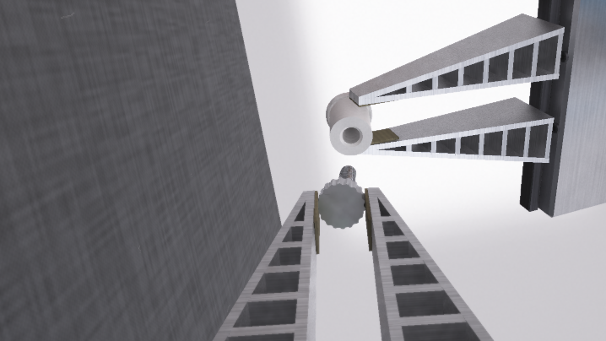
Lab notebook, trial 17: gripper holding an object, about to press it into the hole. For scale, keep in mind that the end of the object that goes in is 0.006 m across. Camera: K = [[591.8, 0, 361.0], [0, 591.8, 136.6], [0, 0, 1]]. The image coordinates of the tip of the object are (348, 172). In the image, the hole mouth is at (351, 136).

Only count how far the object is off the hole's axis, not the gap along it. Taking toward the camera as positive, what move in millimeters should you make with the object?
2.5 mm
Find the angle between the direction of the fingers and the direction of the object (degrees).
12°
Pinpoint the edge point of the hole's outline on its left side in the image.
(342, 137)
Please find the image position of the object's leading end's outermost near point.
(347, 165)
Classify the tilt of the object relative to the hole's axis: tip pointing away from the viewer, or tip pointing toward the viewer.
away
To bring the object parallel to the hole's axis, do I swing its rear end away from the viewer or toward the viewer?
away
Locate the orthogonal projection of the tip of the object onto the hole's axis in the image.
(354, 166)
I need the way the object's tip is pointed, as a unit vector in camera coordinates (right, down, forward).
[0.04, -0.24, 0.97]
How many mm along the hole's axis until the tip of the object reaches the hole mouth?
24.7 mm
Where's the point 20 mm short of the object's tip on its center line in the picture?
(344, 191)
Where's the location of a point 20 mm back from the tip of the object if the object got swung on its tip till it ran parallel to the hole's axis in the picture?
(350, 202)
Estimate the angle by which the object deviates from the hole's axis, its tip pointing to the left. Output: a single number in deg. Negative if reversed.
-5
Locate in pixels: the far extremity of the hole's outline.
(351, 144)
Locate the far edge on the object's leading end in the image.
(348, 180)
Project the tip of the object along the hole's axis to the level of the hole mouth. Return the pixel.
(346, 142)
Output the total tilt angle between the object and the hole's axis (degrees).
12°
